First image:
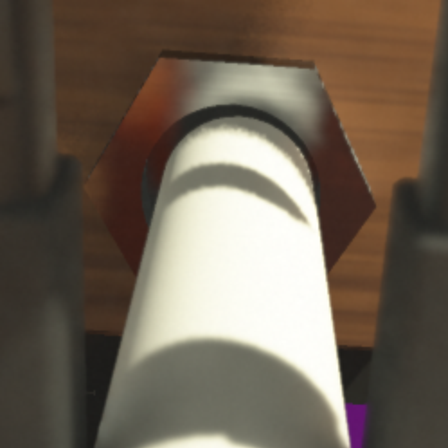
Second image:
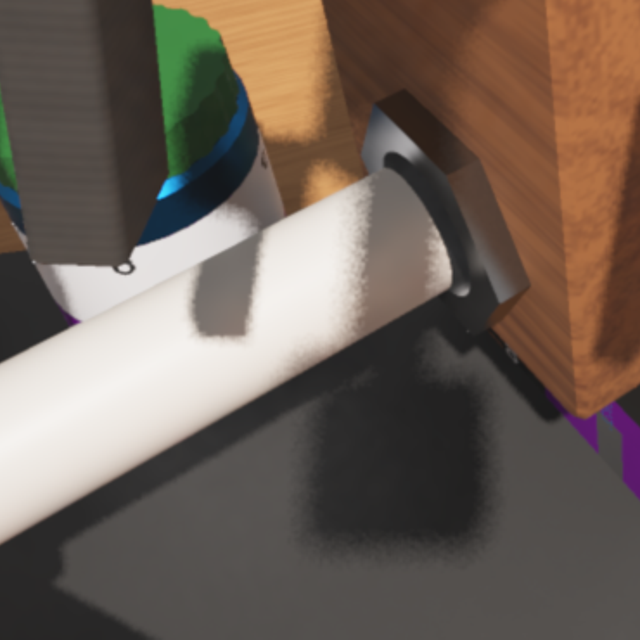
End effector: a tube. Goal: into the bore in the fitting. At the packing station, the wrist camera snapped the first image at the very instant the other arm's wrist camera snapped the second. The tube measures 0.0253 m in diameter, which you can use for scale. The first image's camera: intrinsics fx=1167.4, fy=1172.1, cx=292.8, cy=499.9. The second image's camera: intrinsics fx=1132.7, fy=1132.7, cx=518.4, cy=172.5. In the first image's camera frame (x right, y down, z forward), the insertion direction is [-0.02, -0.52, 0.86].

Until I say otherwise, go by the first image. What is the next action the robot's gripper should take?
It's lined up and straight, so slide it straight in.
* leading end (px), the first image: (237, 194)
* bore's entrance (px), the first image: (231, 196)
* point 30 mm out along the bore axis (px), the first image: (226, 257)
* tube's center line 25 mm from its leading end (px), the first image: (235, 243)
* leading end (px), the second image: (414, 229)
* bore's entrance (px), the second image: (425, 224)
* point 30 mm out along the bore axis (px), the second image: (282, 301)
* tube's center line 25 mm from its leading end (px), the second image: (294, 293)
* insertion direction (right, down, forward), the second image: [0.82, -0.44, 0.37]
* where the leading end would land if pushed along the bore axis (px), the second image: (427, 222)
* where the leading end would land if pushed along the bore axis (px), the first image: (237, 189)
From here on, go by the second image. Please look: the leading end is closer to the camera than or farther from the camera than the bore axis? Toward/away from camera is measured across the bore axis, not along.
closer
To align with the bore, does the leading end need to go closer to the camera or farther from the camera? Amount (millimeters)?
1.7 mm farther
